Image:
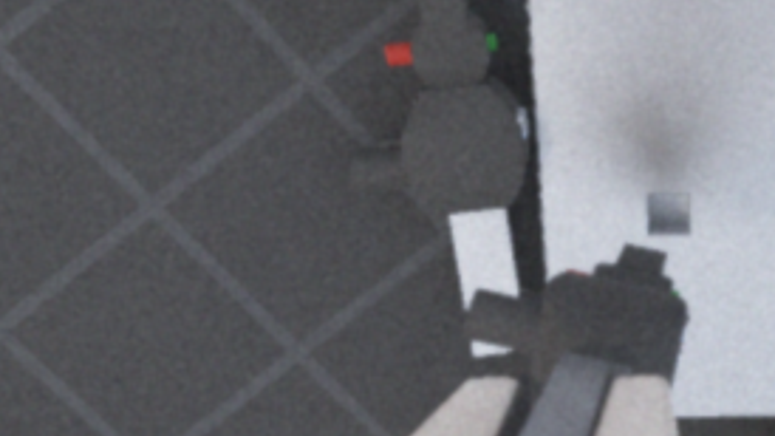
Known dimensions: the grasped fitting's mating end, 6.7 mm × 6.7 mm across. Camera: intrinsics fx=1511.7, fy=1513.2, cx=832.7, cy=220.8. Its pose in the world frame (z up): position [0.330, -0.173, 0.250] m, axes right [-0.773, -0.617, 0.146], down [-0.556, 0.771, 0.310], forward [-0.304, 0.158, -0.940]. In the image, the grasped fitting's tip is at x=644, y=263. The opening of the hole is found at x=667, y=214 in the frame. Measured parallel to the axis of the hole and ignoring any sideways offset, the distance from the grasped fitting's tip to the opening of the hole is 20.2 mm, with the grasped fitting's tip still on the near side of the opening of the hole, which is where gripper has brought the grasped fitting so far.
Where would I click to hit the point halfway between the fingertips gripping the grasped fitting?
x=570, y=412
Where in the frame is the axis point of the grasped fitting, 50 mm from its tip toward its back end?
x=578, y=405
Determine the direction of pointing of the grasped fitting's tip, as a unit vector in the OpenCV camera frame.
[0.04, -0.32, 0.95]
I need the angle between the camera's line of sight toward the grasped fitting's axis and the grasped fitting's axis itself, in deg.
22 deg
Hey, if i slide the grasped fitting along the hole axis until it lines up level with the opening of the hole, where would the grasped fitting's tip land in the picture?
x=655, y=222
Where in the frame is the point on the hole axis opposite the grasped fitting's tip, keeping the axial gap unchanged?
x=658, y=255
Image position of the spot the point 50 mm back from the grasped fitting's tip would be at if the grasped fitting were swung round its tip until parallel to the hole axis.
x=608, y=403
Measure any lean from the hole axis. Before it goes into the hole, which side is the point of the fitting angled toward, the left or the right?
It's angled toward the right.
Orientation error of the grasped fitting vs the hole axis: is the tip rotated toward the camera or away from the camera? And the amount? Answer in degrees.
toward, 1 deg
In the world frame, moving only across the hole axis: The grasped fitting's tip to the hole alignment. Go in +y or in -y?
-y
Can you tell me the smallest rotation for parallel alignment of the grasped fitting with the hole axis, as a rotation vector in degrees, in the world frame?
[3, -3, 0]
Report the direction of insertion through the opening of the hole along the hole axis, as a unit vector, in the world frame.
[-0.09, -0.07, -0.99]
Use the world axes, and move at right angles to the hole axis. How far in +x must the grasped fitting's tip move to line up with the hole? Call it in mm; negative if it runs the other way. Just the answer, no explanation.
-1
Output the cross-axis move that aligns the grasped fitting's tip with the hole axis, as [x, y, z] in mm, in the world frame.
[-0.9, -2.4, 0.3]
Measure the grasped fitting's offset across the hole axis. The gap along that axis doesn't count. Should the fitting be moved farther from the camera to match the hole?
No
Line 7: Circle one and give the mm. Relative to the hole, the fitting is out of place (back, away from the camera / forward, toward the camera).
Back, away from the camera, 2 mm
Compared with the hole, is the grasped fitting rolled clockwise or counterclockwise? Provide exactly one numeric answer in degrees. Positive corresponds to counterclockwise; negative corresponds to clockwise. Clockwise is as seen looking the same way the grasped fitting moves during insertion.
-13
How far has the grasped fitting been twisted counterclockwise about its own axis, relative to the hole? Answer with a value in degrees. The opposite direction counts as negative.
-13
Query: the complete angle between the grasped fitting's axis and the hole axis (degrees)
4 deg
